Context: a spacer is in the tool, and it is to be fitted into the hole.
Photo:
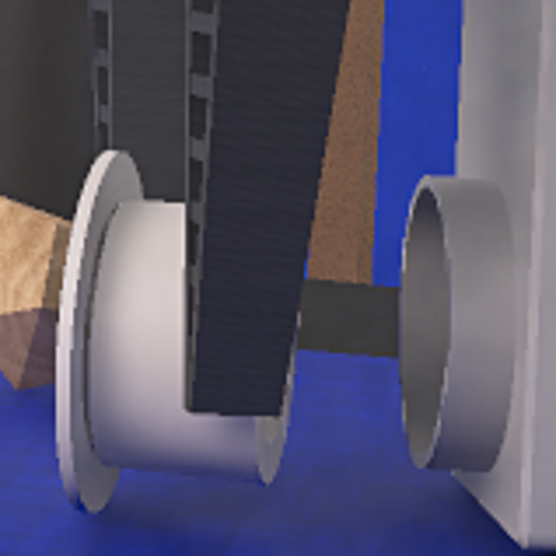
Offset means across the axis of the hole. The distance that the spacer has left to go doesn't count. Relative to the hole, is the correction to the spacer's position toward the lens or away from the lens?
Away from the lens
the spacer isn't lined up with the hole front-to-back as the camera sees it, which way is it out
forward, toward the camera
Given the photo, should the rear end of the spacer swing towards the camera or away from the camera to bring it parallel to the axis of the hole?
Towards
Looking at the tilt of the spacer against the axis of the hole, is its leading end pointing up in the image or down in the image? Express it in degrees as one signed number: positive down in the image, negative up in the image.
2
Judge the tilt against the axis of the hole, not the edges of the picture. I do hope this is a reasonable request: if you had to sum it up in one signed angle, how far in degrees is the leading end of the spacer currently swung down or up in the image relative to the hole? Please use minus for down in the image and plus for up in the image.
-2°
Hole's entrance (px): (422, 320)
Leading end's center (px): (277, 347)
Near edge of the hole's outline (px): (447, 321)
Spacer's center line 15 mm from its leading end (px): (174, 336)
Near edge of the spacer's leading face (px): (256, 345)
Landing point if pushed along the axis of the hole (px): (437, 356)
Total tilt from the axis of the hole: 16 deg
